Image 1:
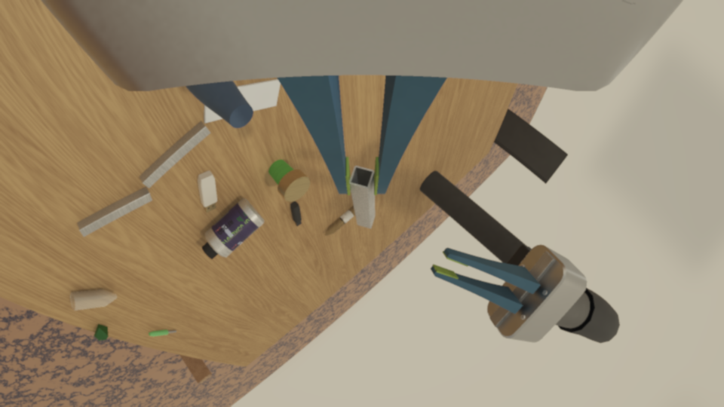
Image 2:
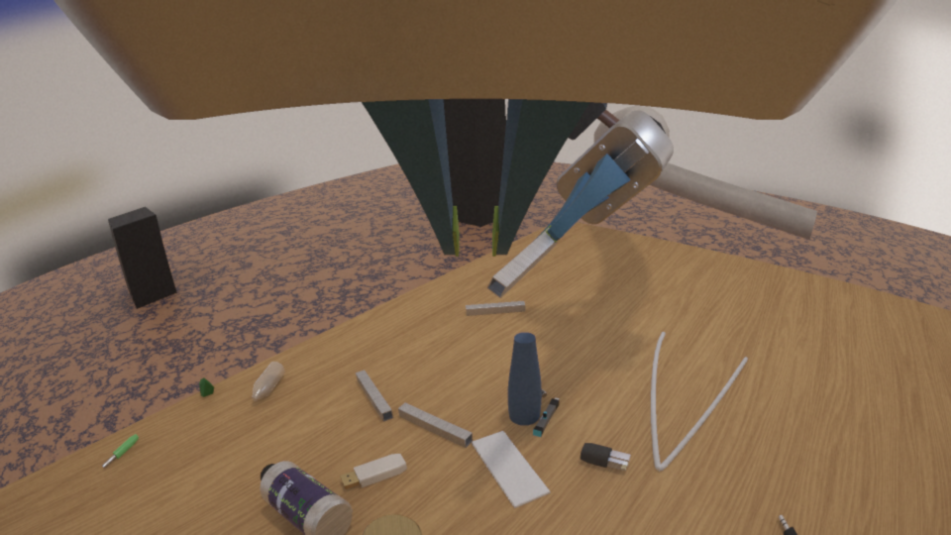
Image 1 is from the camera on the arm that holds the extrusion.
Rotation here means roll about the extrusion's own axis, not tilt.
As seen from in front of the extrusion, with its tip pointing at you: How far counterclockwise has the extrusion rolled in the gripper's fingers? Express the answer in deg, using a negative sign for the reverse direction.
17.3
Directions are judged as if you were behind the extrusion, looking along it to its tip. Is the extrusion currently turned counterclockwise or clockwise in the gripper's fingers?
Clockwise
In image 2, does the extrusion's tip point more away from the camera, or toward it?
Toward
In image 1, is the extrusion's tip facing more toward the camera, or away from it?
Away
